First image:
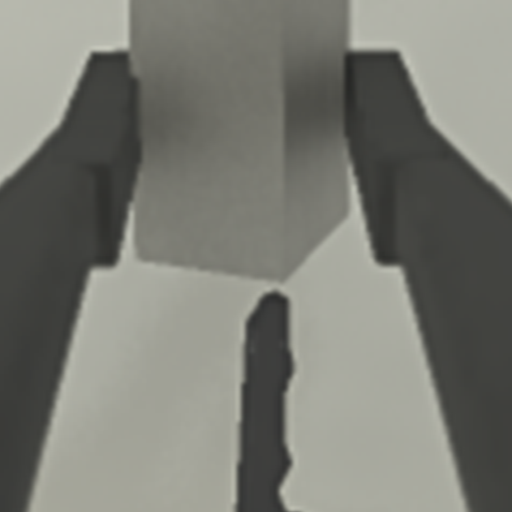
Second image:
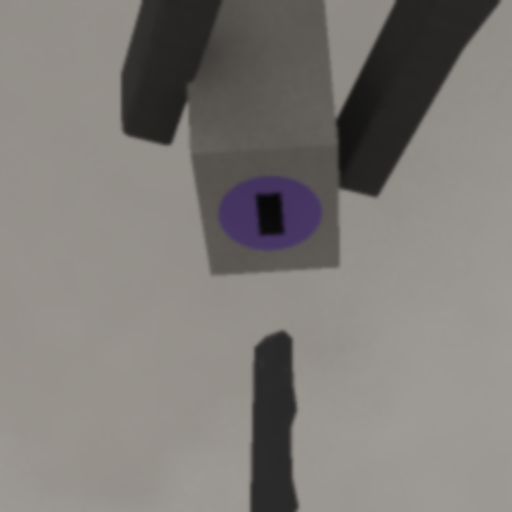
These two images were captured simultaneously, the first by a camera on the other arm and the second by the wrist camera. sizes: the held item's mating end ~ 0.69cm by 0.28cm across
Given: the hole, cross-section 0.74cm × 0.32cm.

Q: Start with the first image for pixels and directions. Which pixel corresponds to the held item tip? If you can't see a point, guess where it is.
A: [276, 296]
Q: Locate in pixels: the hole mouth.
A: [246, 235]
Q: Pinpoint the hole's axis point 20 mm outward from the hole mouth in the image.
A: [248, 400]
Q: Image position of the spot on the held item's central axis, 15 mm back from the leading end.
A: [270, 408]
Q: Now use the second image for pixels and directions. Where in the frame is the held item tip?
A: [278, 336]
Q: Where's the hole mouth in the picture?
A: [270, 214]
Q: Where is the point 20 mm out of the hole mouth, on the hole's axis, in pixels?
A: [279, 351]
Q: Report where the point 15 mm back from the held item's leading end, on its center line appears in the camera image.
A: [276, 441]
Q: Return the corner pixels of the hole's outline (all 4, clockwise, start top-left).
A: [255, 193], [281, 192], [284, 234], [259, 236]
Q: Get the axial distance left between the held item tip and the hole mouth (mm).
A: 11.1 mm
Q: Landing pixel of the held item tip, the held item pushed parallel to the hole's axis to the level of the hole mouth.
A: [273, 264]
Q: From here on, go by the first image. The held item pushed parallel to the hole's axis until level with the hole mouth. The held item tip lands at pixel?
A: [276, 208]
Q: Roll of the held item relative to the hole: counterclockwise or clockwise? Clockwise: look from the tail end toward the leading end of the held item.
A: counterclockwise
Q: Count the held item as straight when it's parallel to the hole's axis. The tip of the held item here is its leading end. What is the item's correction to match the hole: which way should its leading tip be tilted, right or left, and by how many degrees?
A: Left, 3.2 degrees
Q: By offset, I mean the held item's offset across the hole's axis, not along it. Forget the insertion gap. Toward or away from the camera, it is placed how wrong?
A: Too far away from the camera
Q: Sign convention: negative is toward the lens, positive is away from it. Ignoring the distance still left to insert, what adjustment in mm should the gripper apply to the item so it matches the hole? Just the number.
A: -8.6
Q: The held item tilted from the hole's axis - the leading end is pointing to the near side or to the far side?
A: near side
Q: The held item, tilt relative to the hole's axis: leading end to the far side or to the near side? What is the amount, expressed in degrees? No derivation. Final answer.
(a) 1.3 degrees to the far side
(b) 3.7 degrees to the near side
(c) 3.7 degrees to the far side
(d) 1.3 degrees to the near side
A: b
